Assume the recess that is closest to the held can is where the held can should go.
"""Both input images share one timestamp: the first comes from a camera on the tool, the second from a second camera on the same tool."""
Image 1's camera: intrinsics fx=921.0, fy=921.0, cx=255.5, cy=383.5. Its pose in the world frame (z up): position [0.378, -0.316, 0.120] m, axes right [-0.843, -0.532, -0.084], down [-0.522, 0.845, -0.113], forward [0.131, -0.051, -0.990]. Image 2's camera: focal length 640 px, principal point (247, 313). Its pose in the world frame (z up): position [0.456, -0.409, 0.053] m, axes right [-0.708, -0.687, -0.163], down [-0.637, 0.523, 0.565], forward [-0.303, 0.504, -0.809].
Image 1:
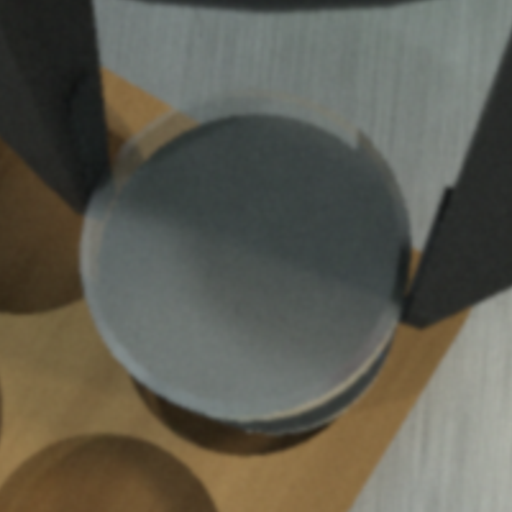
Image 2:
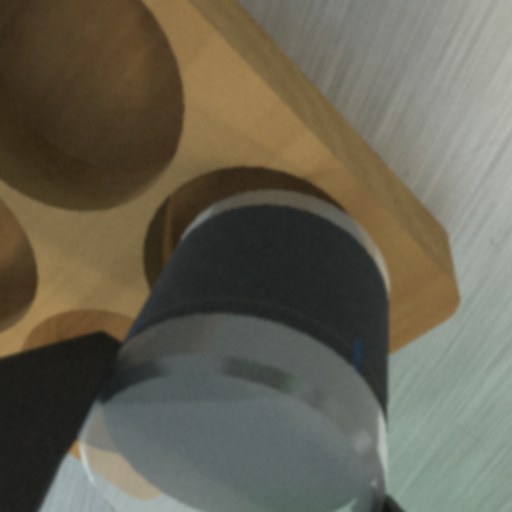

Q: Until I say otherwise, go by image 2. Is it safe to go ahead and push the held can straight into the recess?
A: Not yet. Move the held can 6.7 mm left and 2.0 mm away from the camera. Then guide it straight in.
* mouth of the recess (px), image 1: (247, 329)
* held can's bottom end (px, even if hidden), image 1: (275, 315)
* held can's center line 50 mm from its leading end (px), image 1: (249, 262)
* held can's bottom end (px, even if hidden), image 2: (279, 286)
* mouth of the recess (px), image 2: (253, 274)
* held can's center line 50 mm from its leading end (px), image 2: (237, 438)
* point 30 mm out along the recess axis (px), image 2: (231, 348)
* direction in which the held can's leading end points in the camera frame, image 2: [0.19, -0.57, 0.80]
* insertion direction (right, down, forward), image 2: [0.16, -0.57, 0.81]
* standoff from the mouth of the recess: 5.0 mm
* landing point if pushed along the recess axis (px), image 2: (281, 275)
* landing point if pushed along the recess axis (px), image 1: (277, 319)

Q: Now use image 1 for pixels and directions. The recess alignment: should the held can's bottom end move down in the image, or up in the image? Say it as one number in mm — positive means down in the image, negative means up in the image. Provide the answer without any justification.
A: 2.0

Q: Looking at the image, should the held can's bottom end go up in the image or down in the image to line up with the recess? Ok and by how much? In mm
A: down, 2.0 mm
